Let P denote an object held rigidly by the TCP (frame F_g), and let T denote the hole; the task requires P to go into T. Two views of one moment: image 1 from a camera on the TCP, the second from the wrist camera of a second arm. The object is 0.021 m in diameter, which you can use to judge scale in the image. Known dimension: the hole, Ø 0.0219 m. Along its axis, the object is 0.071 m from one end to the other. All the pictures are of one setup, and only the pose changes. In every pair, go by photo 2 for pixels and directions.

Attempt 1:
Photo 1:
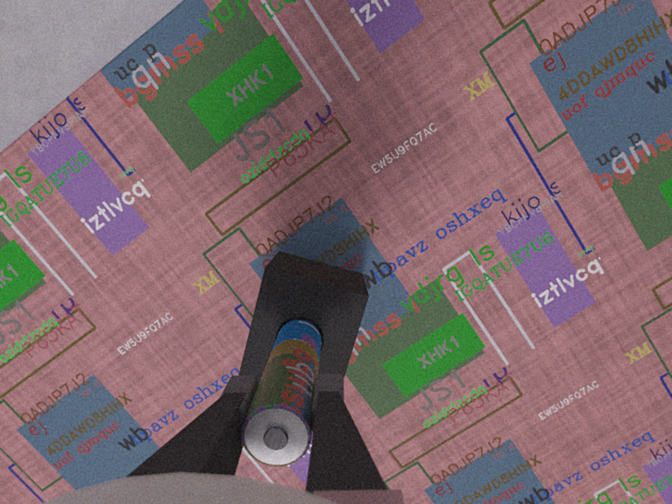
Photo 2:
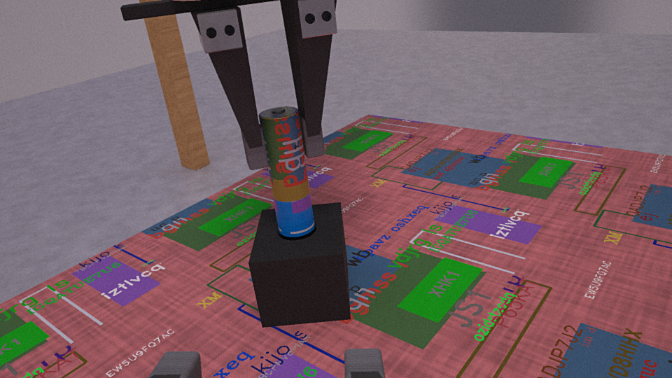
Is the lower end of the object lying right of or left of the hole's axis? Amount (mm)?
0.0 mm
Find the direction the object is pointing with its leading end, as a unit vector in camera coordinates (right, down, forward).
[0.10, 0.89, 0.44]

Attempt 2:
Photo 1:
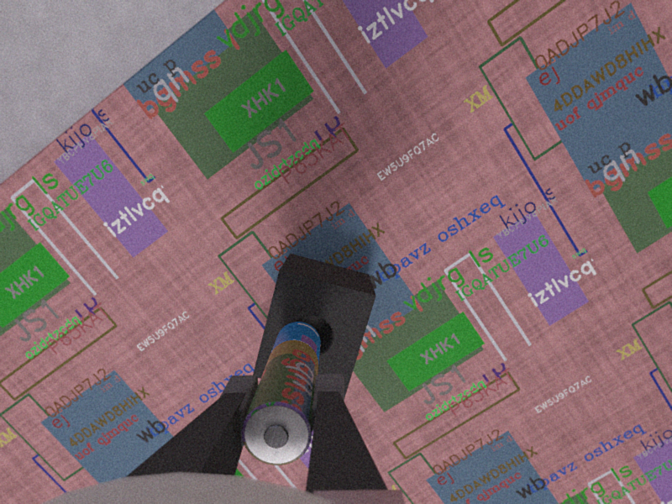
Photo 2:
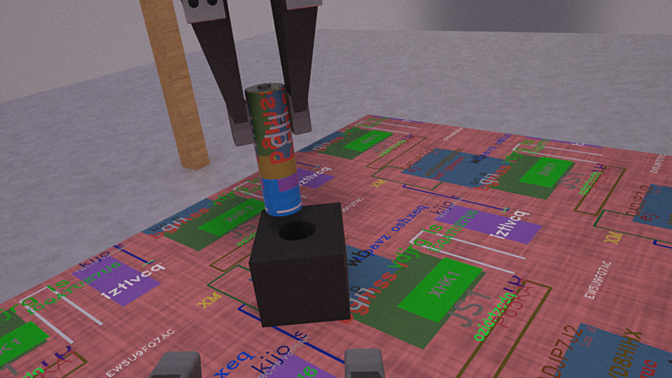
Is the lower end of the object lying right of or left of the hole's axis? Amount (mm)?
5.4 mm left
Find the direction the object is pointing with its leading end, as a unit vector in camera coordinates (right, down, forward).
[0.10, 0.91, 0.41]

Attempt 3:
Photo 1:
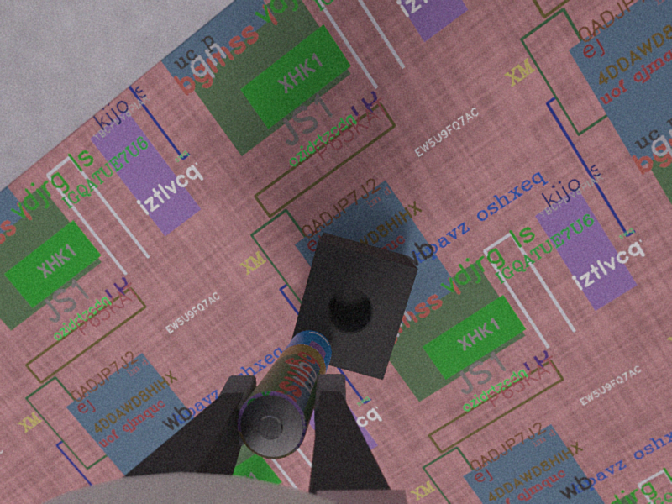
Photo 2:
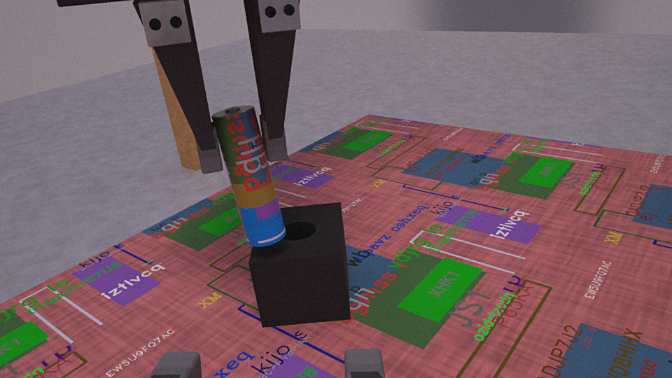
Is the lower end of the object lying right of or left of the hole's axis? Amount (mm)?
17.2 mm left
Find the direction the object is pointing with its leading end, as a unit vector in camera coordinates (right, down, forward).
[0.18, 0.91, 0.37]

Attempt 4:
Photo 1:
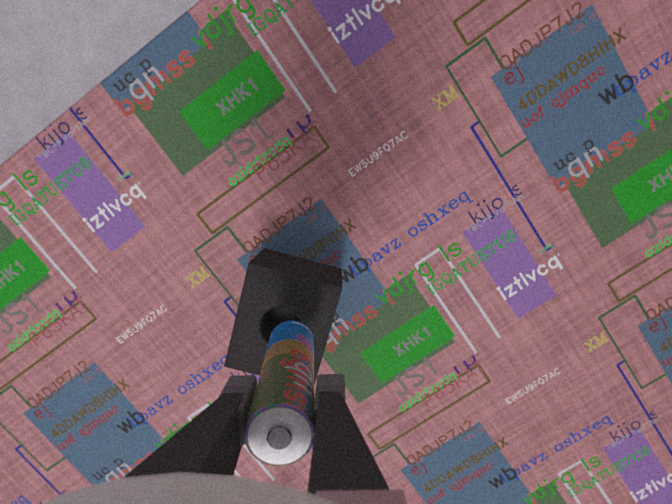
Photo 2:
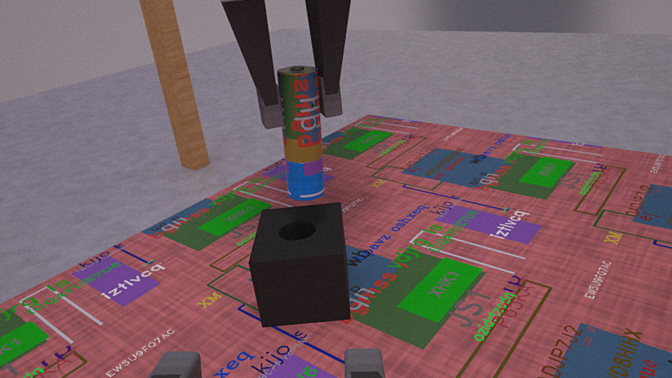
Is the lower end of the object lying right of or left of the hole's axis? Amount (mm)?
8.3 mm right
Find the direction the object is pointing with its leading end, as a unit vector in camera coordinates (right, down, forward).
[0.04, 0.91, 0.42]

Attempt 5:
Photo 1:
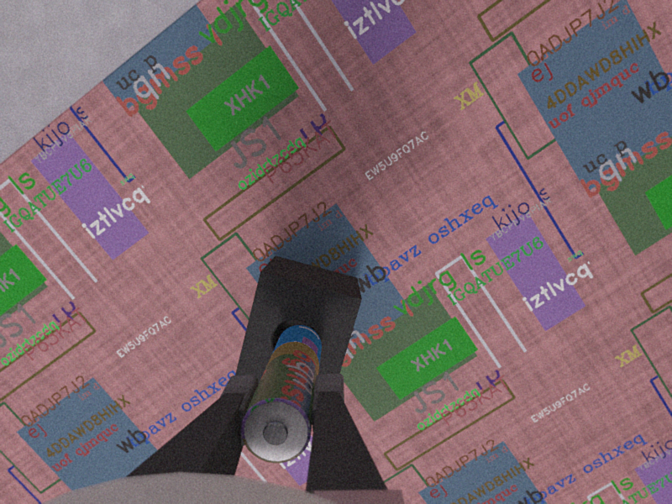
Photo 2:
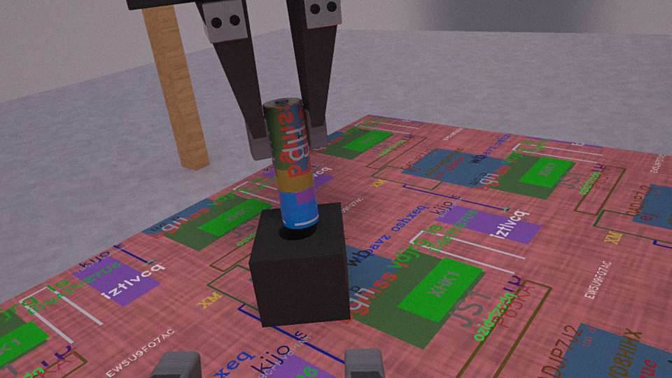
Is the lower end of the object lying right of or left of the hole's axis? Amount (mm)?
3.1 mm right
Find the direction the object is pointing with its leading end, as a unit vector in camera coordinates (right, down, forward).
[0.11, 0.91, 0.39]

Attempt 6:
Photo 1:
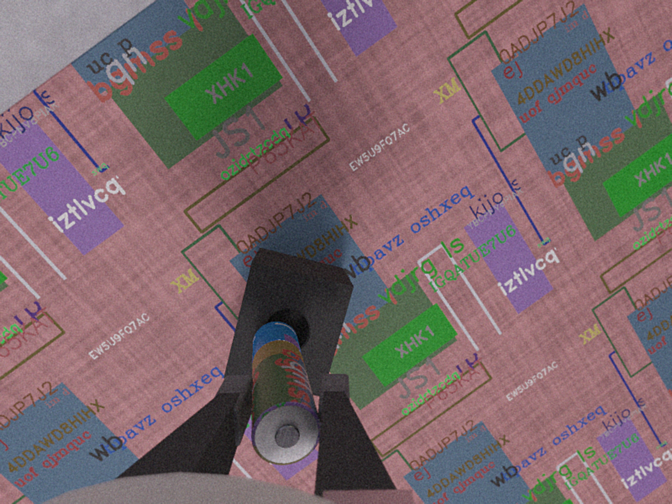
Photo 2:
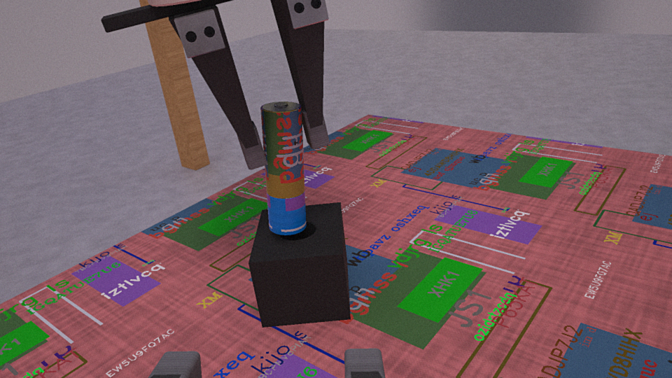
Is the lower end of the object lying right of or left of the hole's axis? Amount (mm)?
5.0 mm left
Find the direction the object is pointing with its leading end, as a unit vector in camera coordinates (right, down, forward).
[0.01, 0.91, 0.42]
